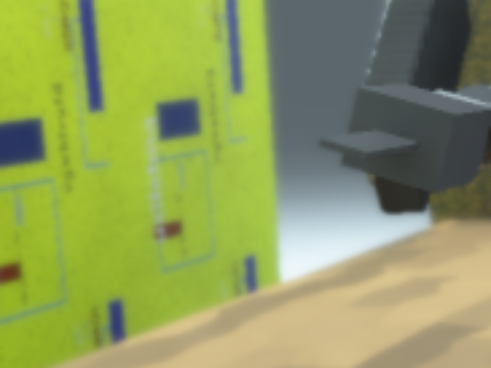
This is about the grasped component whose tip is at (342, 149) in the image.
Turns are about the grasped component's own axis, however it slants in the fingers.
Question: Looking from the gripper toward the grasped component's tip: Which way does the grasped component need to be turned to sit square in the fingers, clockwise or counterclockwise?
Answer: clockwise

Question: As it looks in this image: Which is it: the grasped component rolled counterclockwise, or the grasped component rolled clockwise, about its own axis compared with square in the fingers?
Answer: clockwise

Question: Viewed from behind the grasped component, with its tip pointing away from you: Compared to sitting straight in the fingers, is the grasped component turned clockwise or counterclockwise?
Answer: counterclockwise
